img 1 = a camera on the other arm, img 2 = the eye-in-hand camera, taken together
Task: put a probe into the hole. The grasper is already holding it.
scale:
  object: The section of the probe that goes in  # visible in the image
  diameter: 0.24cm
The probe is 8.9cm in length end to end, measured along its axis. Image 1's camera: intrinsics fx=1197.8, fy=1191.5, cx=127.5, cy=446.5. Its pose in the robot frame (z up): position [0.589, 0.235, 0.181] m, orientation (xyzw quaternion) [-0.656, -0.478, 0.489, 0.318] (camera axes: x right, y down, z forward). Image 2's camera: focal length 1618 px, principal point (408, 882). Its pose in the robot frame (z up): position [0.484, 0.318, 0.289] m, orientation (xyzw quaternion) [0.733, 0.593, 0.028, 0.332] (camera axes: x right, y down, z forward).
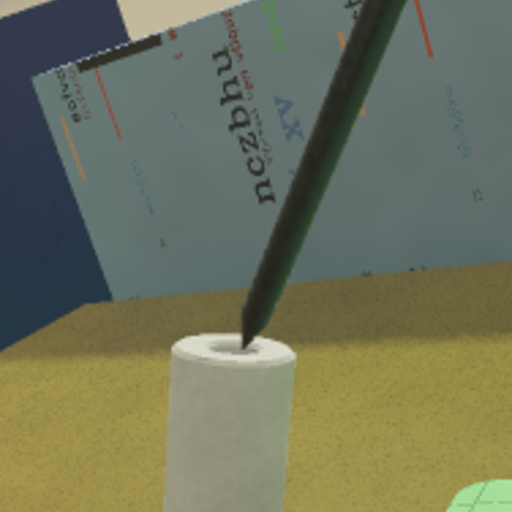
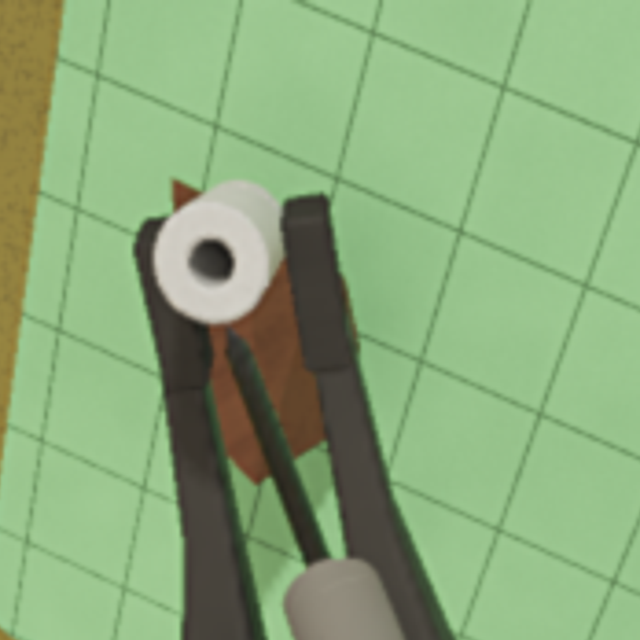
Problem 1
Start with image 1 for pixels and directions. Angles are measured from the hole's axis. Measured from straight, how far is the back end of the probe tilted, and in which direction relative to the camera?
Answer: 31°, toward the camera
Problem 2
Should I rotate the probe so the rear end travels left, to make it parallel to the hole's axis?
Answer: Yes
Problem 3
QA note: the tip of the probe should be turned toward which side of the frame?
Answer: Right
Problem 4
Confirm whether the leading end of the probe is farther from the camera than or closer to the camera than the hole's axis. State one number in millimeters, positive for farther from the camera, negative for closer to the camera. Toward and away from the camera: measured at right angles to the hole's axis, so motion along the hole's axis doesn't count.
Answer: -5
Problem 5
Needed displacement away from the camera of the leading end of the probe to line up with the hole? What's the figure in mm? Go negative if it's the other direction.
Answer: 5
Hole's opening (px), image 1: (233, 347)
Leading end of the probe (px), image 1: (242, 347)
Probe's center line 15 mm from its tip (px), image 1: (304, 197)
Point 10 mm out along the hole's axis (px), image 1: (241, 224)
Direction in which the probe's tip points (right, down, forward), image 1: [-0.20, 0.62, 0.76]
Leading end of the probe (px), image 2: (228, 327)
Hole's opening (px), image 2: (211, 264)
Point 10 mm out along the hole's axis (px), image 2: (198, 277)
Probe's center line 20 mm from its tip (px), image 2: (285, 475)
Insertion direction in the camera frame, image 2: [0.00, -0.45, 0.89]
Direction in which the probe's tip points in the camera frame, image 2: [-0.29, -0.80, 0.53]
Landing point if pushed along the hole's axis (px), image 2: (229, 325)
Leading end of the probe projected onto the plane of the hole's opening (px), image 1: (241, 363)
